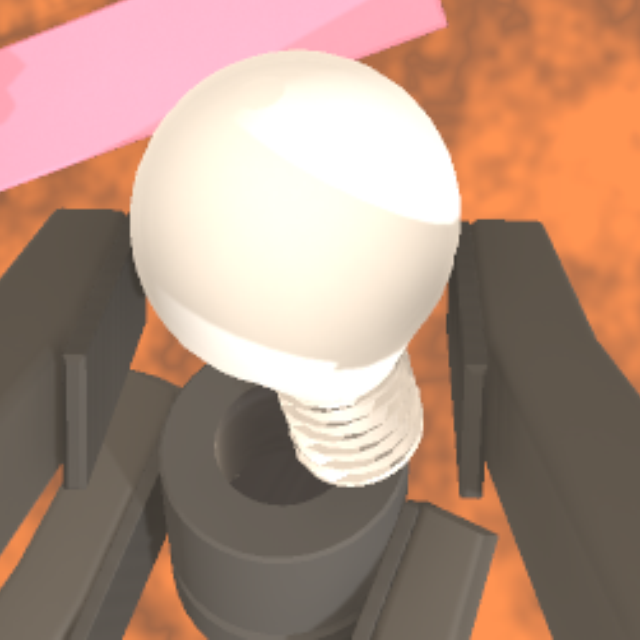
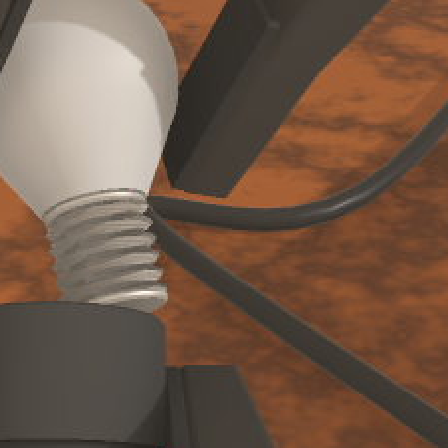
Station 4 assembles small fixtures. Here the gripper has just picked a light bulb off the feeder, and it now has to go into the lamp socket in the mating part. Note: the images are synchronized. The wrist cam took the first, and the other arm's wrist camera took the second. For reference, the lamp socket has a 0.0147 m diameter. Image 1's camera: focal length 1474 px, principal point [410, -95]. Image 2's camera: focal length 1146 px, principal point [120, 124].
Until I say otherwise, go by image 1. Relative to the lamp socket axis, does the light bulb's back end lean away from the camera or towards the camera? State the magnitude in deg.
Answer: 5.4° away

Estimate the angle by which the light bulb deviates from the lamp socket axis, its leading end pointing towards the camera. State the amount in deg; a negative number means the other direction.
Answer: 5.4

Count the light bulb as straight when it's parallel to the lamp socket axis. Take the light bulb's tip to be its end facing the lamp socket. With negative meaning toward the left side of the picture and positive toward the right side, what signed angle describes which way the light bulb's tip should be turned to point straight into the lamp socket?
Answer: -11.3°

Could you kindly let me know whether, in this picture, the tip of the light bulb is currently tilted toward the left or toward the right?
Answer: The tip is tilted toward the right.

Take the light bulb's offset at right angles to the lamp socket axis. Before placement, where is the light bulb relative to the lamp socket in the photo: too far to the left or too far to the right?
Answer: It's too far to the right.

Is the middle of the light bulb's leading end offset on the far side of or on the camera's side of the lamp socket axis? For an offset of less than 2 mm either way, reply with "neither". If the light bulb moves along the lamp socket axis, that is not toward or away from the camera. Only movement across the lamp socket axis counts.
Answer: neither
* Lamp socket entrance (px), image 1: [285, 440]
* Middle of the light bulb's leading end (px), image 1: [360, 431]
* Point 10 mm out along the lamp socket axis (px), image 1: [283, 384]
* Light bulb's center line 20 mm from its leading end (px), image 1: [321, 301]
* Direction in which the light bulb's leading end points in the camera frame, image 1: [0.17, 0.82, 0.54]
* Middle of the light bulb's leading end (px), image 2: [116, 312]
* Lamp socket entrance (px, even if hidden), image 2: [58, 324]
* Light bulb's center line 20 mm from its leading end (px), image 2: [84, 165]
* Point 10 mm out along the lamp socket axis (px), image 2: [60, 245]
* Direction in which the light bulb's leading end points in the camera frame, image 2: [0.21, 0.92, -0.34]
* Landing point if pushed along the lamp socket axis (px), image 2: [116, 329]
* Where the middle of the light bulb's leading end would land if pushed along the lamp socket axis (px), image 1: [360, 443]
